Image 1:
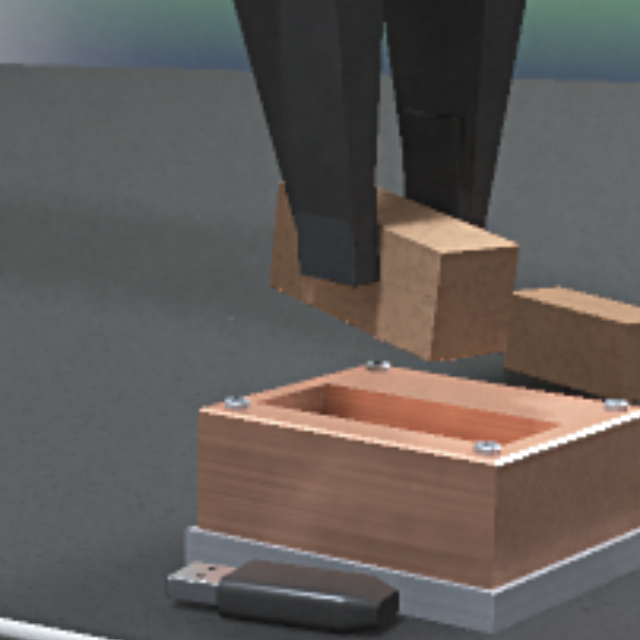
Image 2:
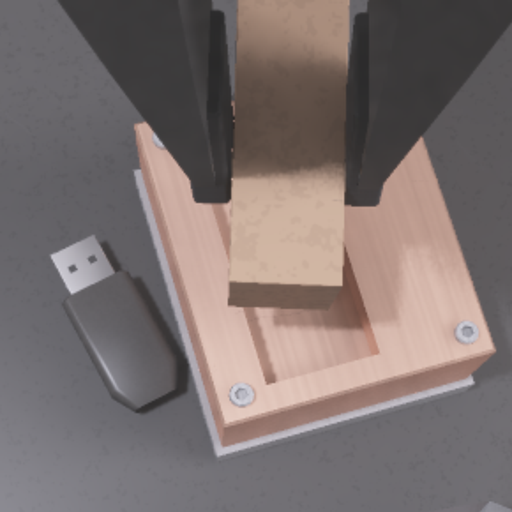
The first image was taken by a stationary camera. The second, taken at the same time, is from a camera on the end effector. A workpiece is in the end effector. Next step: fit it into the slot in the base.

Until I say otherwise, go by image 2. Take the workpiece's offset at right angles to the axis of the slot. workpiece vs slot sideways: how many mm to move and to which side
3 mm, right
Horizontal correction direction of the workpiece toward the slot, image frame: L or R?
R
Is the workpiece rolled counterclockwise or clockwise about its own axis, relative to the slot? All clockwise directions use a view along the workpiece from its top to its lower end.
Clockwise
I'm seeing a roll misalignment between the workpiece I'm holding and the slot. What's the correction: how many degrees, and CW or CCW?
18° CCW
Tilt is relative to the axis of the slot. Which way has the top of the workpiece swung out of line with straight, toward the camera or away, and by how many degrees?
Toward the camera, 7°
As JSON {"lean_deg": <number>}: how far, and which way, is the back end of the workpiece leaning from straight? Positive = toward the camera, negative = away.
{"lean_deg": 7}
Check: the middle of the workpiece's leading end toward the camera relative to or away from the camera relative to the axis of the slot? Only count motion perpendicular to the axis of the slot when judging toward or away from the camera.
Away
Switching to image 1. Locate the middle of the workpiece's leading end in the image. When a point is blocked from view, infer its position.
(385, 318)
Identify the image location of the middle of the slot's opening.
(409, 413)
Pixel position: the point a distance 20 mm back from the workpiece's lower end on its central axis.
(395, 224)
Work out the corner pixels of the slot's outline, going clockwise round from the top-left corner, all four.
(254, 402), (326, 383), (565, 424), (499, 446)
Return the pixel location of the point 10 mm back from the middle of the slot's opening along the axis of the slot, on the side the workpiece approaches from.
(410, 365)
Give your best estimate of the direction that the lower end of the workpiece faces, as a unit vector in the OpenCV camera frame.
[-0.13, 0.94, 0.32]
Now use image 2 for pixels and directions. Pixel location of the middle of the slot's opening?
(283, 242)
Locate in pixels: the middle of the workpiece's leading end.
(281, 175)
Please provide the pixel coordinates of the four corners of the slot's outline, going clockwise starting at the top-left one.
(189, 133), (300, 106), (380, 353), (266, 385)
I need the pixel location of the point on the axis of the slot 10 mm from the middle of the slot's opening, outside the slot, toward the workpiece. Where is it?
(287, 223)
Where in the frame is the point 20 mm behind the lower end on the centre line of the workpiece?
(289, 137)
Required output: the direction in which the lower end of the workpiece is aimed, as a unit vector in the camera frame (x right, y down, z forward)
[-0.07, 0.05, 1.00]
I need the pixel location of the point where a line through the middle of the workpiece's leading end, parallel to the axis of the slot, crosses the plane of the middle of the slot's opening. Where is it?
(275, 214)
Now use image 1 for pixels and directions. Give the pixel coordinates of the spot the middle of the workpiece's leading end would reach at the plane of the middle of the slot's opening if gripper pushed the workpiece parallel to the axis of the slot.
(382, 408)
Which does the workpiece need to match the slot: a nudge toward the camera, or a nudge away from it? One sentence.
It needs a nudge toward the camera.
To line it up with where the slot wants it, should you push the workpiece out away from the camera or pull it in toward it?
Pull in
